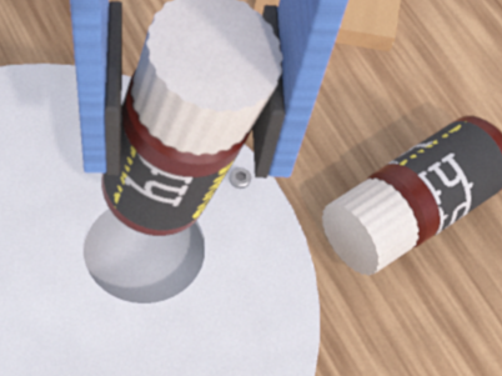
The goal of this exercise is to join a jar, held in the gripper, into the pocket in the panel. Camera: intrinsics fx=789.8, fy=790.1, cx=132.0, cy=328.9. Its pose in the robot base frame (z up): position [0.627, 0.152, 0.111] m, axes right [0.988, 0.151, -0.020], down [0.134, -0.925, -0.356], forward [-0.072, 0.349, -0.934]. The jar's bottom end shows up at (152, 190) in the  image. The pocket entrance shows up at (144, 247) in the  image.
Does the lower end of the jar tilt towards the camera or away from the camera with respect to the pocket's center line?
Away

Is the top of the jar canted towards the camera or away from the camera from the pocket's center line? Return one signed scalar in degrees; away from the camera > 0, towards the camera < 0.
-4.1

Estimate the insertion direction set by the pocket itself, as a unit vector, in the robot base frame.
[0.00, 0.00, -1.00]

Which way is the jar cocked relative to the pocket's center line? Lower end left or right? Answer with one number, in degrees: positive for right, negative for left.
-11.3

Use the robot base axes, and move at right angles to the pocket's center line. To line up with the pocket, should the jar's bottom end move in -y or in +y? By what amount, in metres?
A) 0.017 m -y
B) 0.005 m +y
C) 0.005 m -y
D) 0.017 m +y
B

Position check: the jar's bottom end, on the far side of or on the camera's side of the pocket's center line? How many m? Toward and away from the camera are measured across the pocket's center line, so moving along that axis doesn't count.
0.006 m to the camera's side

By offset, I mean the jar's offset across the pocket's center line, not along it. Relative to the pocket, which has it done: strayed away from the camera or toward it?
toward

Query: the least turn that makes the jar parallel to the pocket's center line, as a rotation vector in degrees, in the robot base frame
[-2, -12, 0]

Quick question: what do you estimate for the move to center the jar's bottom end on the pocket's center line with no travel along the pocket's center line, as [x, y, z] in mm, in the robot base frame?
[-2.7, 5.3, 0.0]
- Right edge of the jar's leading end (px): (194, 194)
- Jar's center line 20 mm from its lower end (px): (176, 137)
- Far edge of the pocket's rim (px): (144, 193)
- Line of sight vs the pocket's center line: 26.8 degrees
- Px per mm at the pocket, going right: 4.2
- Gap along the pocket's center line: 0.035 m
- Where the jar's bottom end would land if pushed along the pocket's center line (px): (152, 268)
